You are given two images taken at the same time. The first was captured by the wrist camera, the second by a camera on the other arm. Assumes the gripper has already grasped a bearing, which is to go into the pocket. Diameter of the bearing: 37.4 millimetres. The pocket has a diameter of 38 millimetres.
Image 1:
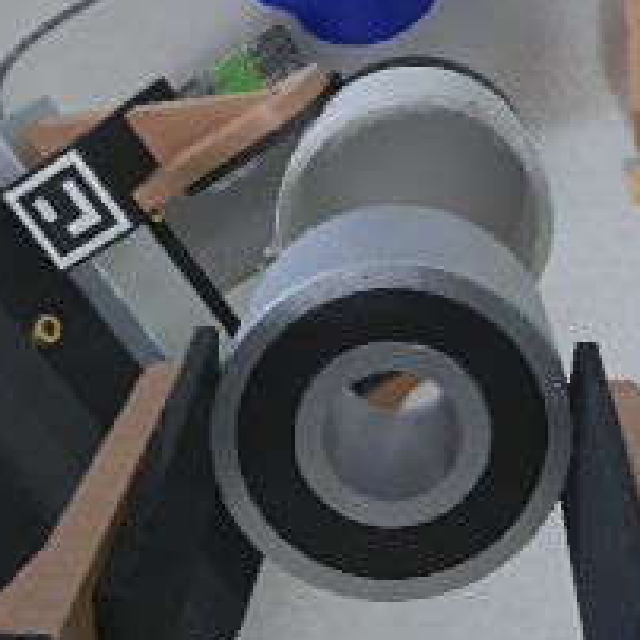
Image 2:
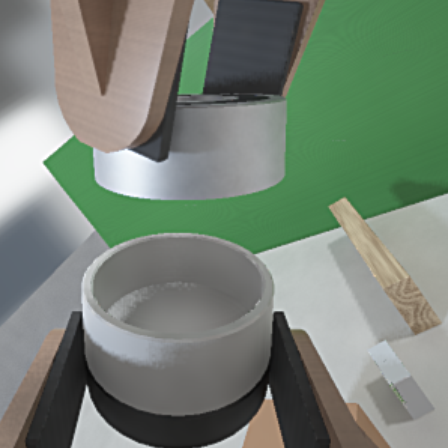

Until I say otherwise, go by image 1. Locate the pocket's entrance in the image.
[415, 226]
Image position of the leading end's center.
[396, 354]
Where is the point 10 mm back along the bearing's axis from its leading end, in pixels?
[394, 409]
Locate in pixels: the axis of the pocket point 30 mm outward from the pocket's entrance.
[415, 343]
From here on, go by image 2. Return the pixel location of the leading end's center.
[188, 169]
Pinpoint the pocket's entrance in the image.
[177, 272]
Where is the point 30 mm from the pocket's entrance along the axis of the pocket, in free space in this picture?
[177, 144]
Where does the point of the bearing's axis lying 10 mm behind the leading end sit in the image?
[187, 120]
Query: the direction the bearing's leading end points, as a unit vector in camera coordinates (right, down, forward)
[0.03, 0.98, 0.18]
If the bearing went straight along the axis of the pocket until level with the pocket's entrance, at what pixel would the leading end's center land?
[188, 283]
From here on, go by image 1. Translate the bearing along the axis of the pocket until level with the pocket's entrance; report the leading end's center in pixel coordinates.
[401, 252]
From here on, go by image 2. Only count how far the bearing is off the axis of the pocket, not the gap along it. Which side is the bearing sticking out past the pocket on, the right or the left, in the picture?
right
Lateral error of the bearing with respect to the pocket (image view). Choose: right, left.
Right
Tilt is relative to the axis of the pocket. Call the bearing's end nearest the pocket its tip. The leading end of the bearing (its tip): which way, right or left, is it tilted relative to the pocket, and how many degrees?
Right, 2°
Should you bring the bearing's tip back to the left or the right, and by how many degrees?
The left, 2°
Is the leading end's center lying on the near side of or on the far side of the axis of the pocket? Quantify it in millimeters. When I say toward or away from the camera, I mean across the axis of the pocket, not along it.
Near side, 4.2 mm
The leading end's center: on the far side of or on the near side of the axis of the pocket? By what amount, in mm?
Near side, 4.2 mm
